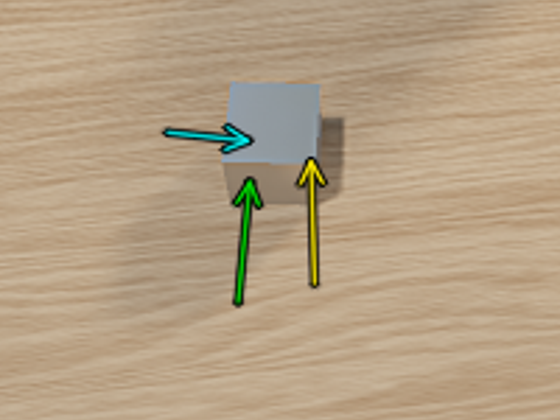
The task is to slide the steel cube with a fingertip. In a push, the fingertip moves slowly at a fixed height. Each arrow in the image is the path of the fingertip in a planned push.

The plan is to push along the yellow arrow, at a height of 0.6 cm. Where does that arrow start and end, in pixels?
From [314, 284] to [311, 161]

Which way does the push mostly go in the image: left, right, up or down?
up

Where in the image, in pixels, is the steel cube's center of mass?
[274, 144]

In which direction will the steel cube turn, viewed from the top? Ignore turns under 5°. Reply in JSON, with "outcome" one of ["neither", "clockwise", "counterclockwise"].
{"outcome": "counterclockwise"}
